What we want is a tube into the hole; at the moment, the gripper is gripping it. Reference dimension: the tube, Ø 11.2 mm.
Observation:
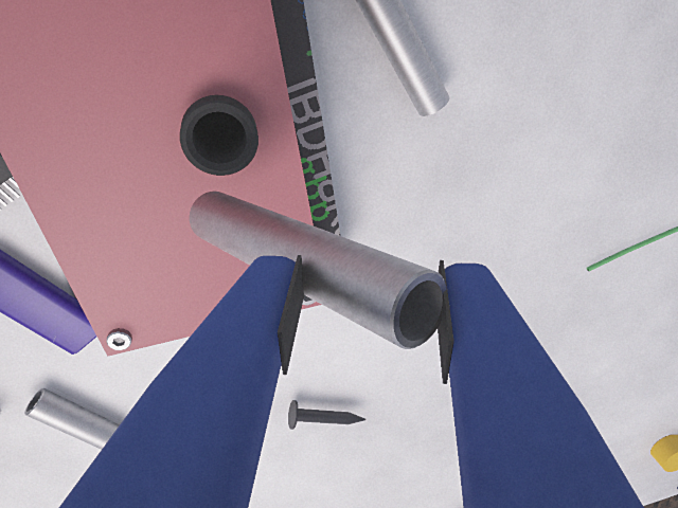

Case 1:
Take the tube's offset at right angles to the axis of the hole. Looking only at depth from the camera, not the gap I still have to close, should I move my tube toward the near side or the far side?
Toward the near side.

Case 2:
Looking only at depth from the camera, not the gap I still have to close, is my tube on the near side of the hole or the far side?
It's on the far side.

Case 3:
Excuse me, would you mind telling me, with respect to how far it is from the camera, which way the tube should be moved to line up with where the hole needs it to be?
Nearer the camera

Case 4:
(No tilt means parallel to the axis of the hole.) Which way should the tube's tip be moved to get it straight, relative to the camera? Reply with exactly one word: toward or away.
toward

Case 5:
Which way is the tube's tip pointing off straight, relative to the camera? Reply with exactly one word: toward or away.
away

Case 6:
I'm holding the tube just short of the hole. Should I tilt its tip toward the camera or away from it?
Toward the camera.

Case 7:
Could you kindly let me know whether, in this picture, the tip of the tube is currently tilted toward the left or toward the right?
The tip is tilted toward the left.

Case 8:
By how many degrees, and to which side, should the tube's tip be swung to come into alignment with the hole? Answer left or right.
26 degrees, right

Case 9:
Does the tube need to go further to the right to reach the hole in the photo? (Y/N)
Y
